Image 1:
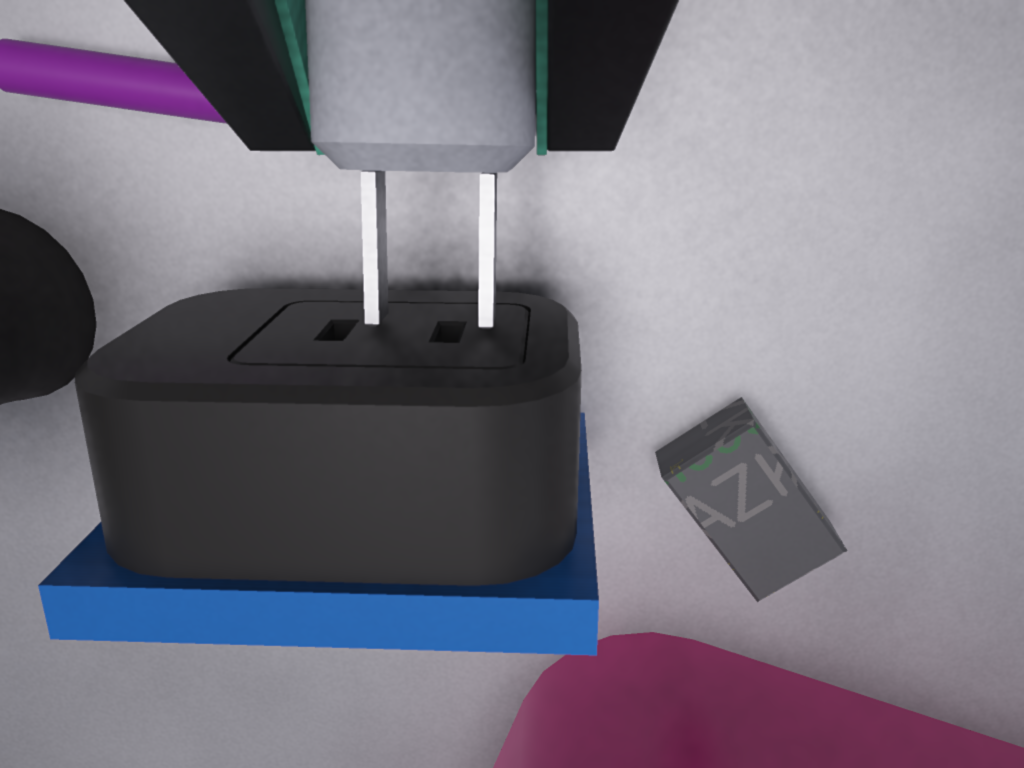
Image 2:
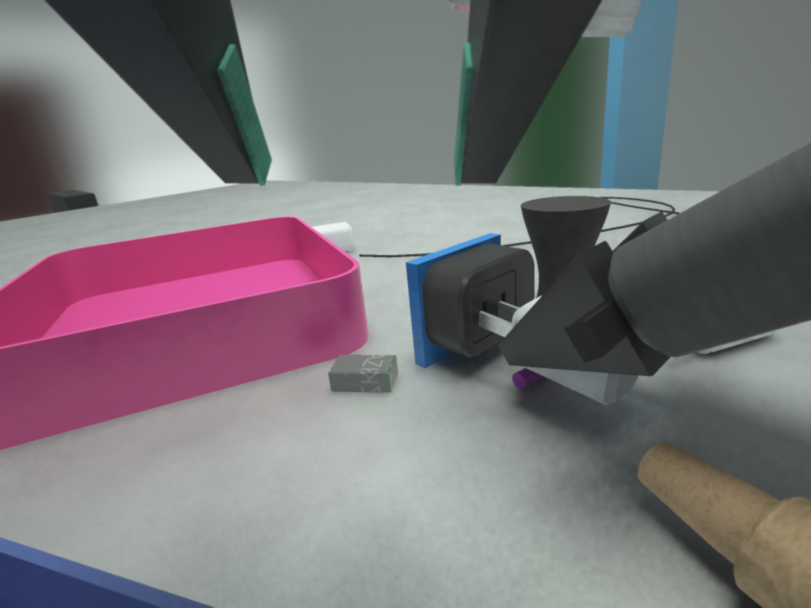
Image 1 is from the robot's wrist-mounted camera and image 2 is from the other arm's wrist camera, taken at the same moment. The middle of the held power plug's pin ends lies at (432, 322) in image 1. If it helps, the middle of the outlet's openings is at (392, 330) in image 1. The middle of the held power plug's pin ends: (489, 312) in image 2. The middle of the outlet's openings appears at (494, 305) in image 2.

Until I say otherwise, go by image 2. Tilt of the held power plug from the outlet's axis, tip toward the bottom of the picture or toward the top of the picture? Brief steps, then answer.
Tip at (489, 312)
10 mm back along its center line: (509, 320)
If it were straight, that would be at (509, 318)
The difference has a component of 2.2 px toward the bottom of the picture
At about 2.51 px/mm, that's 2.2 / 2.51 = 0.9 mm
Its back end leans asin(0.9 / 10) = 5° that way, so its tip points toward the top of the picture
=> Up
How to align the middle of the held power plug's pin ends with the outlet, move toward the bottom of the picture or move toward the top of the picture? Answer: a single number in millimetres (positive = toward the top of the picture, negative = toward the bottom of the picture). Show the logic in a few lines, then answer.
Tip at (489, 312), outlet at (494, 305)
Gap along the axis ≈ 0.5 mm
Pushed straight in, it lands at (488, 312)
Its miss has a component of 8.3 px toward the bottom of the picture
Scale that way ≈ 2.4 px/mm
Offset = 8.3 / 2.4 = 3.5 mm
=> +3.5
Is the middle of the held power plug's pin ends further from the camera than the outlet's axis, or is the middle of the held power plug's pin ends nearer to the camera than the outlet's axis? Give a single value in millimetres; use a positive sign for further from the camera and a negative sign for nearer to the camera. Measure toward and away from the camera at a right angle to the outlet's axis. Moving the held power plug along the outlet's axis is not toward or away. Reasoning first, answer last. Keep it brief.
Image 2: tip at (489, 312), outlet at (494, 305)
Image 1: tip at (432, 322), outlet at (392, 330)
Let g be the gap along the axis, d the offset away from image 2's camera, and s the offset downward in image 2
s ≈ 3.5 mm
In image 2 it looks -1.3 mm out along the axis: 0.83 g + 0.56 d - 0.01 s = -1.3
In image 1 it looks 4.6 mm across the axis (right is positive): -0.78 d + 0.63 s = 4.6
Solving: g = 0.5 mm, d = -3.1 mm
=> -3.1
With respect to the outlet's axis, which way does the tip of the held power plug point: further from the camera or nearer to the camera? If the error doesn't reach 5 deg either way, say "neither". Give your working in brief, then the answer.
If it were straight, the held power plug would be seen about 55° from end-on
It's seen about 57° from end-on
Its back end leans 57 - 55 = 2° further from the camera, so its tip points nearer to the camera
=> neither
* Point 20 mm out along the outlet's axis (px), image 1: (383, 148)
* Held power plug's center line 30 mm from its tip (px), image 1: (430, 43)
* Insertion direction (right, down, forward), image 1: [0.00, 0.94, 0.35]
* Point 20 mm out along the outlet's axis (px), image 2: (536, 316)
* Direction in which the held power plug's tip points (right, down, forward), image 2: [-0.67, -0.30, 0.68]
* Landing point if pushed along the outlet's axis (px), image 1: (432, 327)
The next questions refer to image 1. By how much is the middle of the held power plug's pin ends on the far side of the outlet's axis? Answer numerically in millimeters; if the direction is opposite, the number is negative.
+0.9
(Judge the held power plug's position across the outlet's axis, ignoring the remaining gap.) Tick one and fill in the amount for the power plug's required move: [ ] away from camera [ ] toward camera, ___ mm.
Toward camera, 0.9 mm
